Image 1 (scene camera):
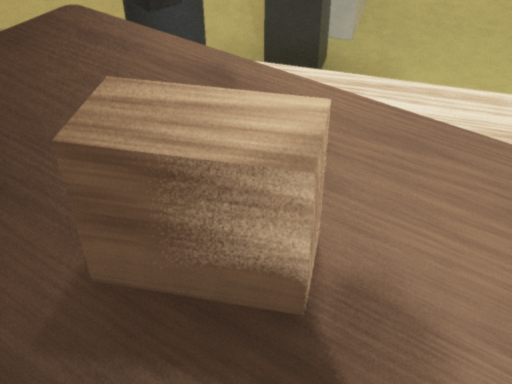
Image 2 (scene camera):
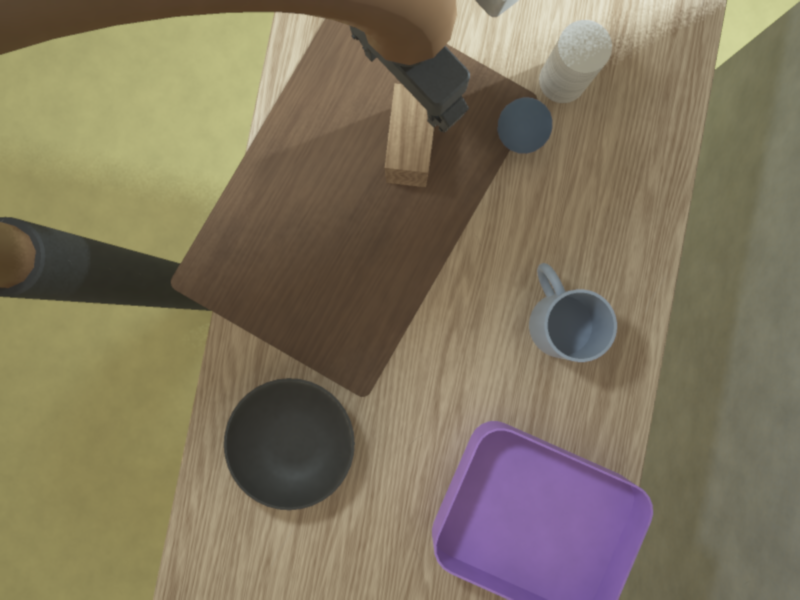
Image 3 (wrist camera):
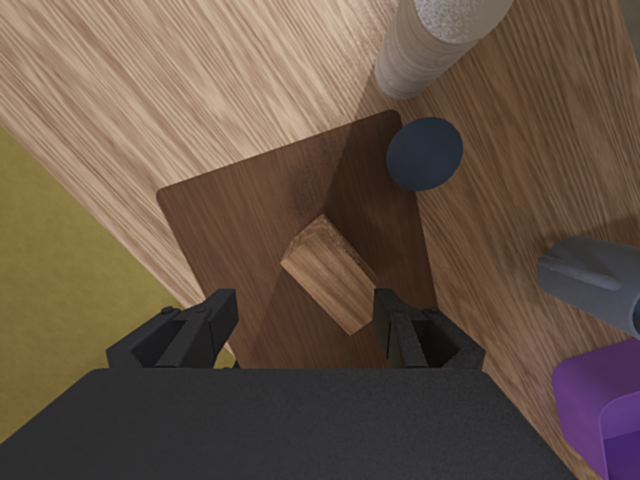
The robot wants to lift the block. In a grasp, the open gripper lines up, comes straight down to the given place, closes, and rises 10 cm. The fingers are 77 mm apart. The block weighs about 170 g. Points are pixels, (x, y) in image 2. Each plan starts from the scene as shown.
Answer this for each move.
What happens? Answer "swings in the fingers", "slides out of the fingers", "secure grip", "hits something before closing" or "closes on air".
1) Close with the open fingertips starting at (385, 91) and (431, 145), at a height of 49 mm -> hits something before closing
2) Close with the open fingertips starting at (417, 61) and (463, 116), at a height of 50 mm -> slides out of the fingers
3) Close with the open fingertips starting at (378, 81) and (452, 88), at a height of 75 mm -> closes on air
